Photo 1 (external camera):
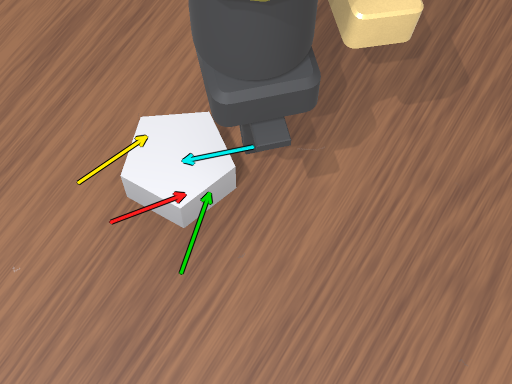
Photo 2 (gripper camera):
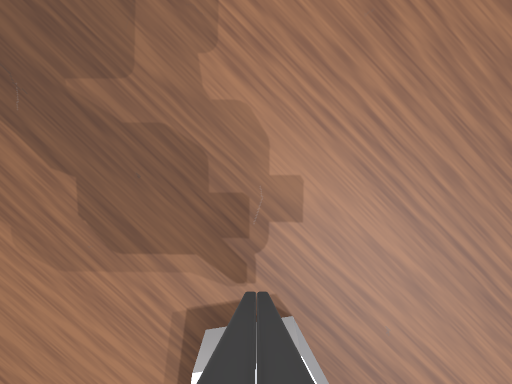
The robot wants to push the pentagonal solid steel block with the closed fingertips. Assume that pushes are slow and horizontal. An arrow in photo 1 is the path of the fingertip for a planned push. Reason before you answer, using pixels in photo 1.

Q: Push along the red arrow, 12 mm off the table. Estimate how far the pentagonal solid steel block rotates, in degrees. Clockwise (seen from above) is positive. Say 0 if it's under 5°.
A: Center of mass: (179, 166)
Path: (111, 221) to (183, 194)
Looking along the push, its line passes 18 mm right of the center of mass.
Pushing on the right turns it counterclockwise.
Answer: -27
